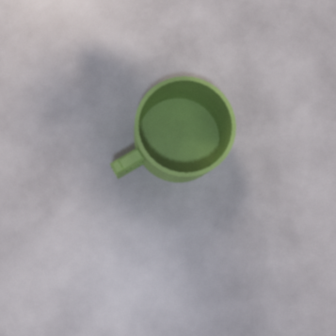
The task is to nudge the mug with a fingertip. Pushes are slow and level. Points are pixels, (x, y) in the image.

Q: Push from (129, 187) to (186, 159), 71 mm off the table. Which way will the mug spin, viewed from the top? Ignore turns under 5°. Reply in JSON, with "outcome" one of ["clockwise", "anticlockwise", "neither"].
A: {"outcome": "anticlockwise"}
